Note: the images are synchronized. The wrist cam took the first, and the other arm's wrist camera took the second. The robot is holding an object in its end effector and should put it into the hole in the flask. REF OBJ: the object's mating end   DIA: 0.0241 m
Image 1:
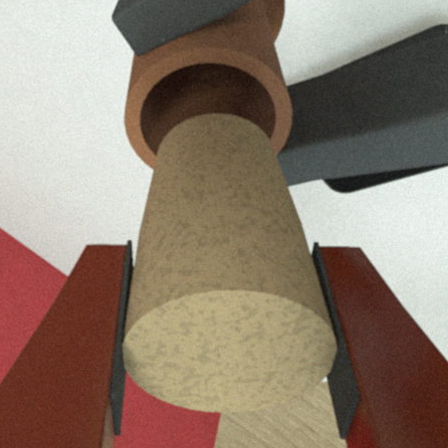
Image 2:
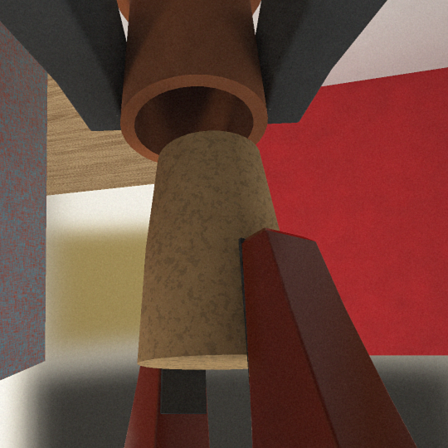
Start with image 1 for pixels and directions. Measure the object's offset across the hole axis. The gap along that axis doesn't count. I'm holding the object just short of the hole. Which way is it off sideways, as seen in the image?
Right.

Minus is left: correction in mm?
-0.9 mm

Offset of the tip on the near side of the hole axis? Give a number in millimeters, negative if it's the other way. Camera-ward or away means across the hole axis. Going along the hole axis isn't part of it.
-2.7

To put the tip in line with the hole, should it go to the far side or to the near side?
Near side

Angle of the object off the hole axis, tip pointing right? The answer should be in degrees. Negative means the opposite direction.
0
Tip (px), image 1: [215, 162]
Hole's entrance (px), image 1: [207, 122]
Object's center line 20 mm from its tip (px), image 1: [221, 249]
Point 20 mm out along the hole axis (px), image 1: [211, 197]
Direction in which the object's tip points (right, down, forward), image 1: [0.02, -0.59, 0.81]
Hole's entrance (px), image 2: [193, 128]
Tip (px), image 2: [208, 162]
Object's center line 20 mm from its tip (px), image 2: [213, 257]
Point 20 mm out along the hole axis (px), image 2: [196, 214]
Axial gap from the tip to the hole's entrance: 8.3 mm
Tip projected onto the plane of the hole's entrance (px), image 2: [206, 129]
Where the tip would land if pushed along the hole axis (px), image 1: [213, 134]

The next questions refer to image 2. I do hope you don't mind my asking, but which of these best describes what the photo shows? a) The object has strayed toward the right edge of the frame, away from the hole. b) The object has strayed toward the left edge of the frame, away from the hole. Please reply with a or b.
a

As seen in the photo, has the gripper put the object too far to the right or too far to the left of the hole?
It has put it too far to the right.
